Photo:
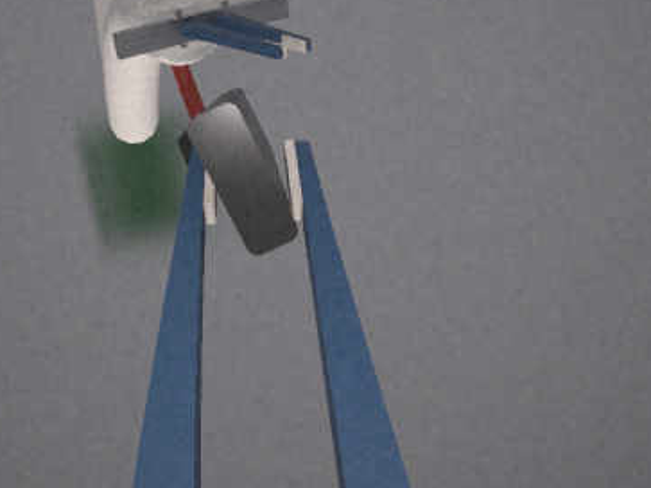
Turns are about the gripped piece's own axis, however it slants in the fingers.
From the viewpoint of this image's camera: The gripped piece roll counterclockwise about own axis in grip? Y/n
yes

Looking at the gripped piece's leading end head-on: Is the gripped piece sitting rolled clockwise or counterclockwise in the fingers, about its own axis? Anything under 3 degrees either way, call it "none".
clockwise

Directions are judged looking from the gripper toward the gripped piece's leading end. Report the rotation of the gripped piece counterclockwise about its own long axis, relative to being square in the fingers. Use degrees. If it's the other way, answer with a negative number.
24

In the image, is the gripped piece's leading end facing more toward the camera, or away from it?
away

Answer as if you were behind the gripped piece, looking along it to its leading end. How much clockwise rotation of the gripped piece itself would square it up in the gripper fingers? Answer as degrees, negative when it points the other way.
24
